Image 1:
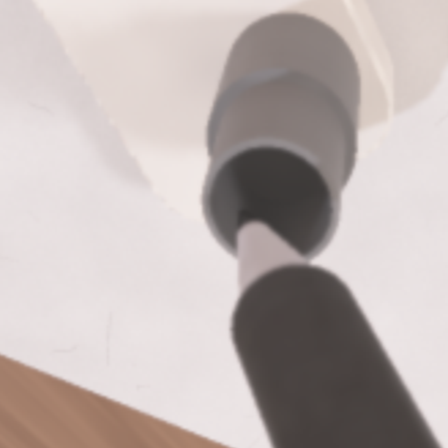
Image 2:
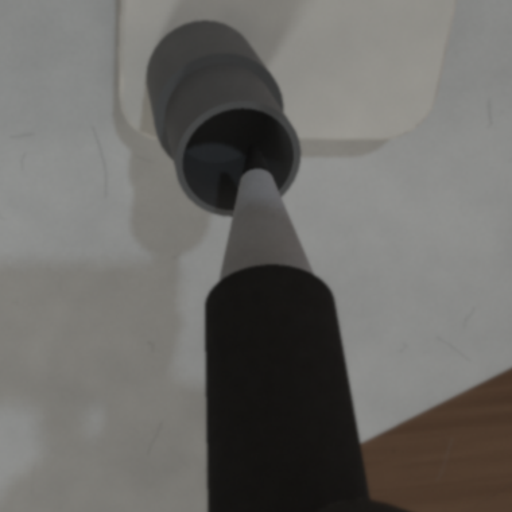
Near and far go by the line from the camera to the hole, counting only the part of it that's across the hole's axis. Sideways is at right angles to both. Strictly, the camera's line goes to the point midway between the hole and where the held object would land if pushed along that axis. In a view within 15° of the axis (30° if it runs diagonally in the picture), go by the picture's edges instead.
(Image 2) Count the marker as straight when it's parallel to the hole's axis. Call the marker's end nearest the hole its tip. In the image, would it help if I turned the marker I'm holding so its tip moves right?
No

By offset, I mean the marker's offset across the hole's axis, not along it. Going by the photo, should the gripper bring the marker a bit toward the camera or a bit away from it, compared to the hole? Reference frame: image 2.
A bit away from the camera, 2 mm.

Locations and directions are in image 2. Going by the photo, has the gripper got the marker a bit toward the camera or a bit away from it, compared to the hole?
A bit toward the camera, 2 mm.

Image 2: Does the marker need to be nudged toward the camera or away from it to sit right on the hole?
Away from it

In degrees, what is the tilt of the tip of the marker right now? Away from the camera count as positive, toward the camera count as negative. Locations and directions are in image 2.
-12°

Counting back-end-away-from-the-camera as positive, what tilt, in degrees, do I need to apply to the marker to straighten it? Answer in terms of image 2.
-12 degrees

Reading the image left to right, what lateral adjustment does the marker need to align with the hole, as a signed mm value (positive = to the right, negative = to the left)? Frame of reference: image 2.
-3 mm

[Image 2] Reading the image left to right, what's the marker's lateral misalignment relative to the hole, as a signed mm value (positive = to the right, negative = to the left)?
+3 mm
